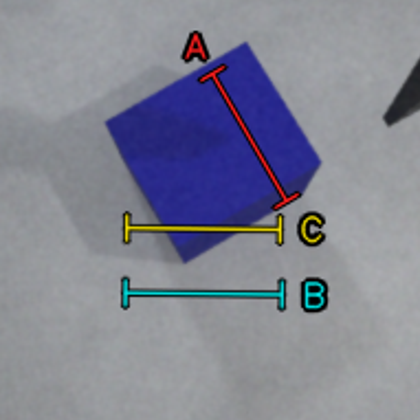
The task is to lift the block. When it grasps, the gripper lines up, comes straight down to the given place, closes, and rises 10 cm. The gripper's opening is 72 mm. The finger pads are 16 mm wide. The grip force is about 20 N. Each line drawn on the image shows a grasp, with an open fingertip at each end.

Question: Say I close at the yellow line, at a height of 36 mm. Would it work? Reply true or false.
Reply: false
